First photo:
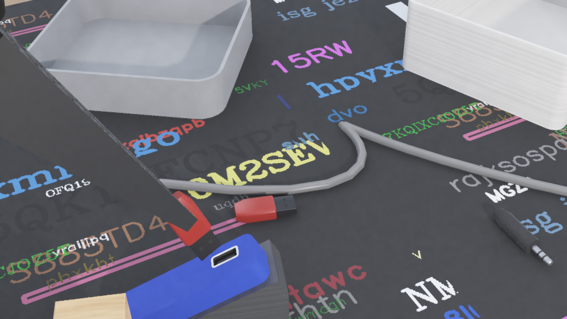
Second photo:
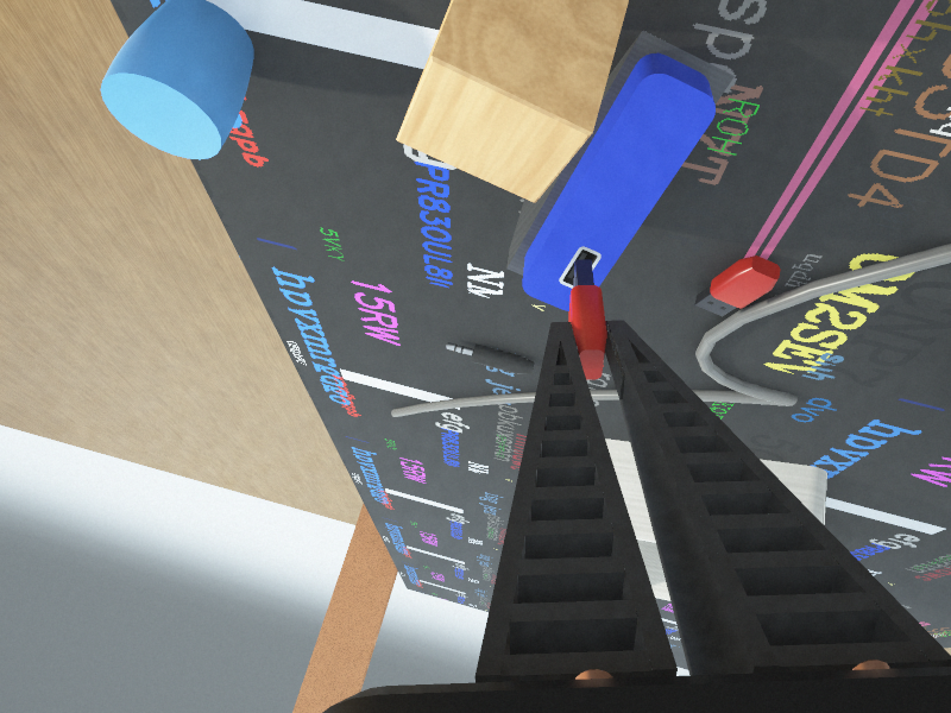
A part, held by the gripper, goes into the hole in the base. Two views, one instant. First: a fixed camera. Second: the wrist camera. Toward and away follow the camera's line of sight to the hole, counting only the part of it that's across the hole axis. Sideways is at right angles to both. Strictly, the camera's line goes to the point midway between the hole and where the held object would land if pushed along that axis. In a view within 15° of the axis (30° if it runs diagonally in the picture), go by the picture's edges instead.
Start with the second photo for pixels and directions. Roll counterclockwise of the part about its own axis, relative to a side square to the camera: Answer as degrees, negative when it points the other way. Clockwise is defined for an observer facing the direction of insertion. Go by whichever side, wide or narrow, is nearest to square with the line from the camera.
-8
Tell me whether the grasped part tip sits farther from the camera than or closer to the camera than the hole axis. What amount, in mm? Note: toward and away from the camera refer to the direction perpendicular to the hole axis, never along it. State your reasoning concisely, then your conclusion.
The second photo: tip at (581, 275), hole at (579, 268)
The first photo: tip at (210, 251), hole at (224, 256)
Let g be the gap along the axis, d the offset away from the second photo's camera, and s the offset to the right in the second photo
s ≈ 0.6 mm
In the second photo it looks 2.0 mm out along the axis: 0.57 g + 0.82 d = 2.0
In the first photo it looks 6.5 mm out along the axis: 0.75 g + 0.04 d + 0.66 s = 6.5
Solving: g = 8.3 mm, d = -3.3 mm
So: closer, 3.3 mm
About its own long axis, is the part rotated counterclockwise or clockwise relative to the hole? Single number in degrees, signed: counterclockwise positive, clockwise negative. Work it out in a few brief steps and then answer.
Across its tip, its midline runs from (573, 275) to (590, 275)
Matched to the hole, that would run from (574, 273) to (589, 278)
So it's rolled about 25° counterclockwise
So: 25
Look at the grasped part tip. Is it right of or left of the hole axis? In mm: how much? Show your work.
Tip at (581, 275), hole at (579, 268)
Gap along the axis ≈ 8.2 mm
Pushed straight in, it lands at (582, 259)
Its miss has a component of 2.1 px right
Scale that way ≈ 3.48 px/mm
Offset = 2.1 / 3.48 = 0.6 mm
So: right, 0.6 mm
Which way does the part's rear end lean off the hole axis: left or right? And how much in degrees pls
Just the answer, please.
right, 4°
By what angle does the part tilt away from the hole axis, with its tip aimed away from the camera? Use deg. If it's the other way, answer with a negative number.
-5
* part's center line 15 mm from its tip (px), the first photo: (194, 229)
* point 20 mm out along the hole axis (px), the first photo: (202, 232)
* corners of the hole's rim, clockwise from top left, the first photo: (212, 258), (235, 247), (237, 255), (213, 266)
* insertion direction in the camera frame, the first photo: [0.45, 0.64, 0.62]
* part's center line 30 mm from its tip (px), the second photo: (589, 351)
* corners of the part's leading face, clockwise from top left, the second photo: (575, 259), (591, 259), (588, 292), (572, 292)
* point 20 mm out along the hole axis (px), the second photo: (579, 310)
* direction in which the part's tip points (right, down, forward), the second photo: [0.03, -0.71, 0.70]
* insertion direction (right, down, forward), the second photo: [0.10, -0.65, 0.75]
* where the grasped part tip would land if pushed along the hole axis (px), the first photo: (219, 261)
